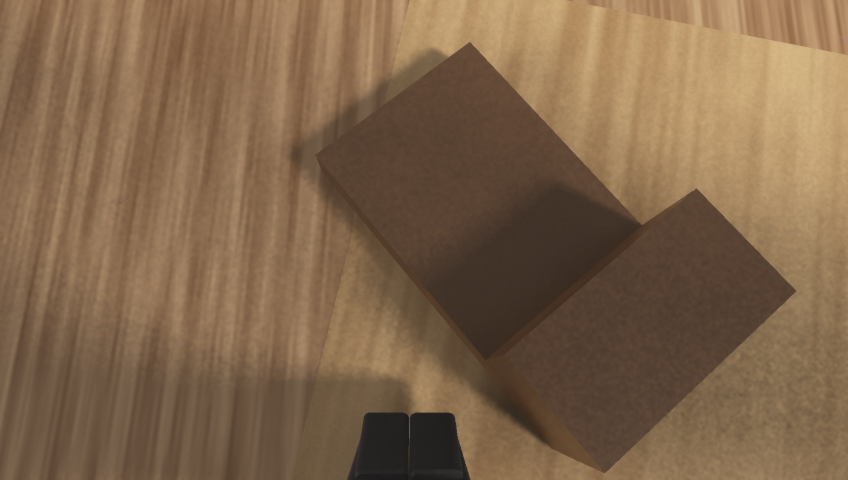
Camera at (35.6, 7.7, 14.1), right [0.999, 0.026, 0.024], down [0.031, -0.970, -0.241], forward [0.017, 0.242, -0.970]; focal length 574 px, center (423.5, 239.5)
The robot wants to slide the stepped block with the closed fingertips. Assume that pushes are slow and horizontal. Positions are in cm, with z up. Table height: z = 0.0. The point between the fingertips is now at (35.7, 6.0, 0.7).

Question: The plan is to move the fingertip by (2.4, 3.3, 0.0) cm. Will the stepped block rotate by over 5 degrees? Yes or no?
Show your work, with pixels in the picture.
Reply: The push goes from (409, 463) to (516, 314).
In the picture, it goes mostly up.
The center of mass is at (550, 269). Projected to the push's height, it's at (544, 274).
The push's line passes through the center of mass.
Pushing up, through the center of mass, slides it with almost no turn.
Answer: No

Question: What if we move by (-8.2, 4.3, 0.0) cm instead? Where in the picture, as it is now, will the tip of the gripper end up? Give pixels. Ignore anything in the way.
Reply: (63, 260)

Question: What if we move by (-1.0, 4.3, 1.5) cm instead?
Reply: (365, 256)

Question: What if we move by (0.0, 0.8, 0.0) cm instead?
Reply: (410, 426)
